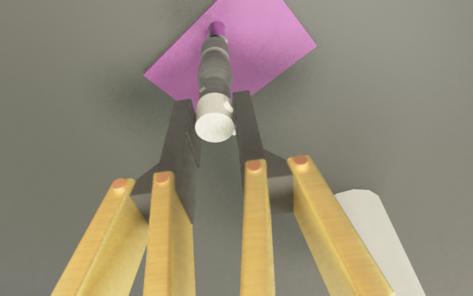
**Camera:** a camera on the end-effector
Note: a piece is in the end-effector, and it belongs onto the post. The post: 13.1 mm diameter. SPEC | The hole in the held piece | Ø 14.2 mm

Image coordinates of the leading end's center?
[215, 50]
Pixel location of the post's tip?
[217, 44]
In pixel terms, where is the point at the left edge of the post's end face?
[207, 44]
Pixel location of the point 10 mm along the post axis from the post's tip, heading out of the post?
[217, 51]
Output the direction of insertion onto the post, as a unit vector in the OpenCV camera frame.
[-0.05, -0.70, 0.71]
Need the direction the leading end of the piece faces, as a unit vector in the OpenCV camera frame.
[-0.05, -0.70, 0.71]
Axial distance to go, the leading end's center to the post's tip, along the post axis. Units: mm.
8 mm
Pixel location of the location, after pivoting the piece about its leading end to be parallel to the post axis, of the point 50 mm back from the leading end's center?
[215, 95]
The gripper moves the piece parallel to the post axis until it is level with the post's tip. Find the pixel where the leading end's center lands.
[215, 44]
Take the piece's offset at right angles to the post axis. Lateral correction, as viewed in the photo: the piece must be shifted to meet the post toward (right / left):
Right
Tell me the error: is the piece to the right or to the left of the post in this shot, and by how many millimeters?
To the left, 2 millimeters
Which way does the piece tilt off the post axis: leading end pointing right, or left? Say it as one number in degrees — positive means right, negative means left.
0
